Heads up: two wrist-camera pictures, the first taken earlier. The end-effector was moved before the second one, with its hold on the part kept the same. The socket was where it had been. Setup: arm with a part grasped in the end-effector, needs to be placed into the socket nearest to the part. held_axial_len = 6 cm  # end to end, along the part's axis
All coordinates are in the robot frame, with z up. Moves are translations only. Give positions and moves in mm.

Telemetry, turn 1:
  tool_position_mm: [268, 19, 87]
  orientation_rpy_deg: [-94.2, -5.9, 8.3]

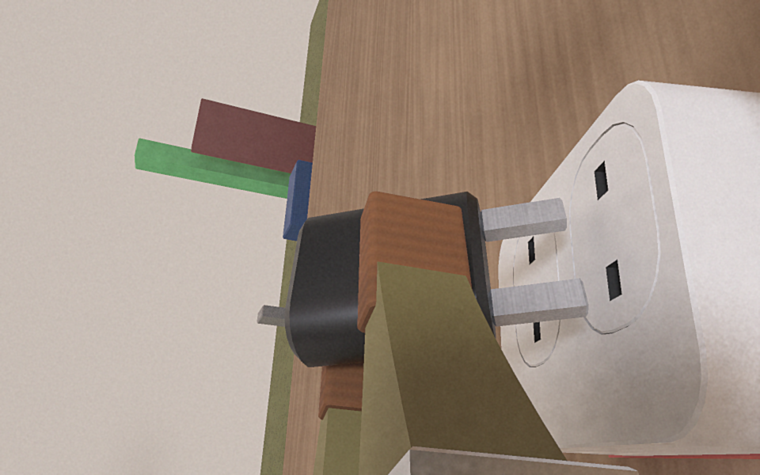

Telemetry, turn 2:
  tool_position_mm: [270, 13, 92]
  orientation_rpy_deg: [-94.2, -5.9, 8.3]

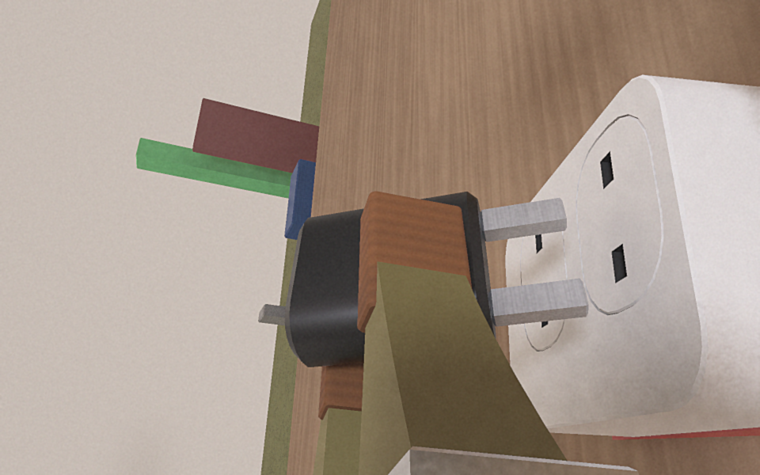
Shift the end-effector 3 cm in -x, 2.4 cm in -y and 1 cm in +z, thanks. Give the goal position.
[240, -11, 102]
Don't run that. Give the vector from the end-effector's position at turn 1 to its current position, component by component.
[2, -6, 5]
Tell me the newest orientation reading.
[-94.2, -5.9, 8.3]
